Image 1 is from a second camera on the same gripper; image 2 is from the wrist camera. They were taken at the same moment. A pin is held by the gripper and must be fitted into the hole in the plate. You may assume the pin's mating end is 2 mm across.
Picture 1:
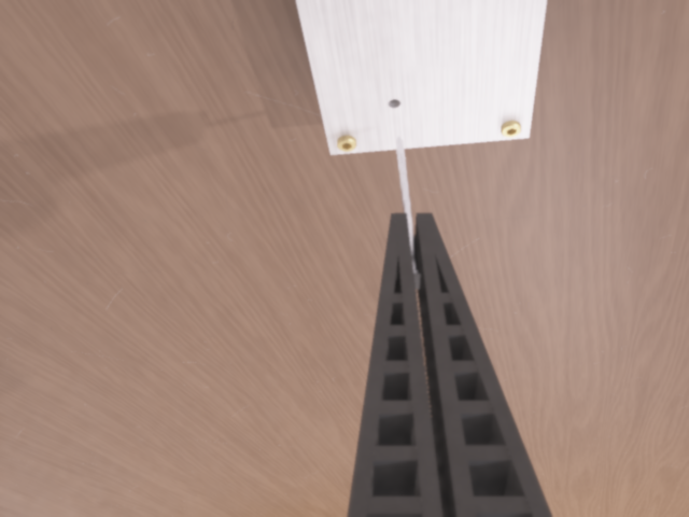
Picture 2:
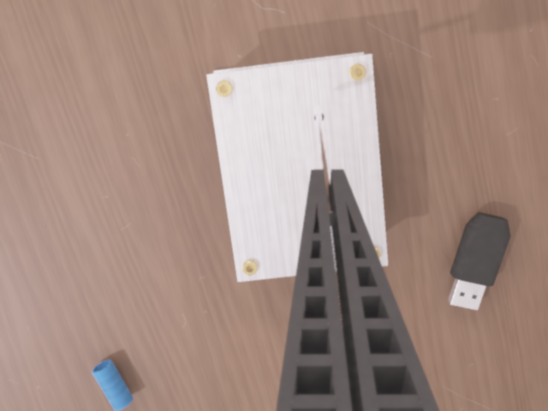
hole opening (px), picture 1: (394, 103)
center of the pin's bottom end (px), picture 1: (398, 136)
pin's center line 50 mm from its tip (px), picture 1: (411, 244)
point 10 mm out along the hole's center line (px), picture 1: (396, 132)
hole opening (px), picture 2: (319, 117)
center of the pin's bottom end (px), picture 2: (317, 104)
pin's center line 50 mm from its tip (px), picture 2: (327, 190)
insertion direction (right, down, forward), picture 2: [0.01, -0.27, 0.96]
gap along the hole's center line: 7.1 mm
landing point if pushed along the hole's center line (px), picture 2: (316, 102)
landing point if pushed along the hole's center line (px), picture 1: (397, 116)
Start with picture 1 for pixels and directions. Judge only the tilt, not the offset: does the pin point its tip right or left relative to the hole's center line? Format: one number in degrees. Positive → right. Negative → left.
-1
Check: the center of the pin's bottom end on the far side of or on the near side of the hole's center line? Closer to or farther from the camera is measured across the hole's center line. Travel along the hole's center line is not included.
far side
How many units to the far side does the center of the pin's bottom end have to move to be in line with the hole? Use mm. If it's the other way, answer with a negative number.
-5.3
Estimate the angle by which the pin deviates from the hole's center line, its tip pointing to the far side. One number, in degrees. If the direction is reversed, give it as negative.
22
